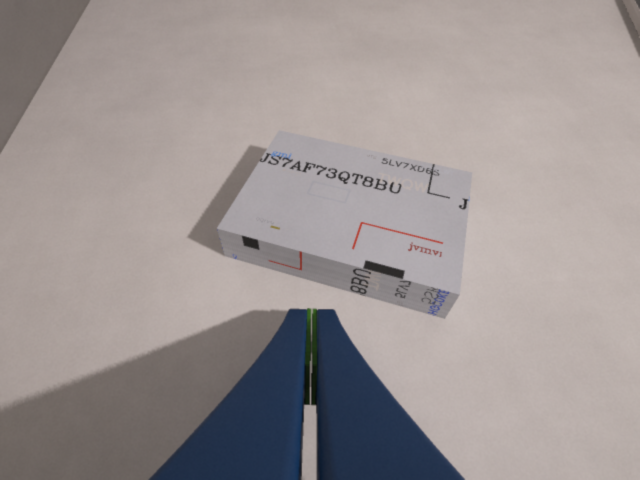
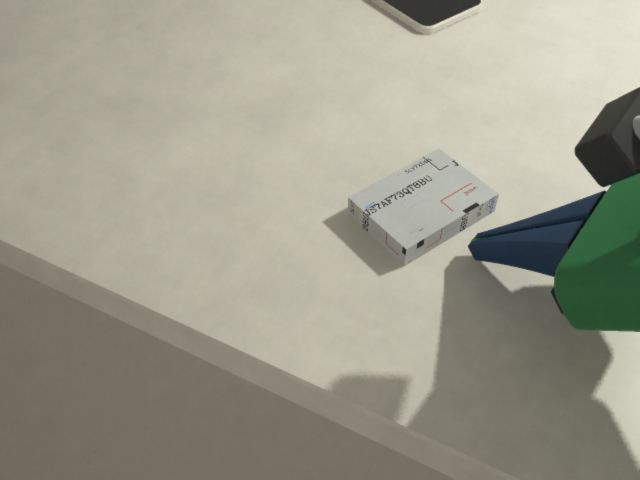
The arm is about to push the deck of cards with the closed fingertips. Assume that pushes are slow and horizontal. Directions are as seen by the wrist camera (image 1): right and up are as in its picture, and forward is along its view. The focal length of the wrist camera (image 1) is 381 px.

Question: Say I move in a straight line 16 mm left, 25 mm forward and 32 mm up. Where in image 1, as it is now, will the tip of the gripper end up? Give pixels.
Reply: [270, 225]

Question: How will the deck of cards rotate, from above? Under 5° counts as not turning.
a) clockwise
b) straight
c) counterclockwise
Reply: a
